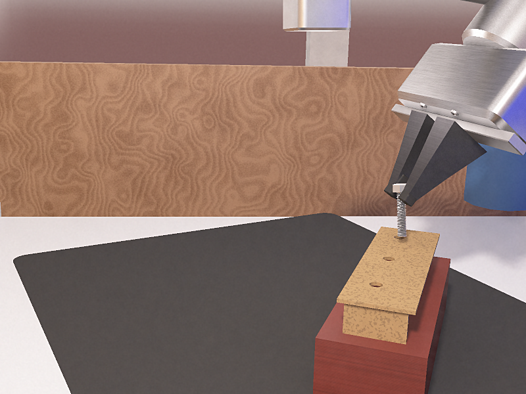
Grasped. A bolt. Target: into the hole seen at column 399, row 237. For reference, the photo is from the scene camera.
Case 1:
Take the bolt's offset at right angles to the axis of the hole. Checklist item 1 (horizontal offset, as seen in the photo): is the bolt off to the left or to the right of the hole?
Right
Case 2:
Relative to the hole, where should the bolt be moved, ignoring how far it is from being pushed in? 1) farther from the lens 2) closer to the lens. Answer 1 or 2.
1
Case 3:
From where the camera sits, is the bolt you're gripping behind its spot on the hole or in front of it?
In front
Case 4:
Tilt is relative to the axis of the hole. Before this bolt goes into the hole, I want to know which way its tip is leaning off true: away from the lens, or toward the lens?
Toward the lens
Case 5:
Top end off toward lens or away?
away
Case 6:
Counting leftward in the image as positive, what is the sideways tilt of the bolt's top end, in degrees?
5°
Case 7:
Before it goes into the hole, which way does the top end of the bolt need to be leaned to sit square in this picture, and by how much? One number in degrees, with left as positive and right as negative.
-5°
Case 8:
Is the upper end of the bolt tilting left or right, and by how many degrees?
Left, 5 degrees
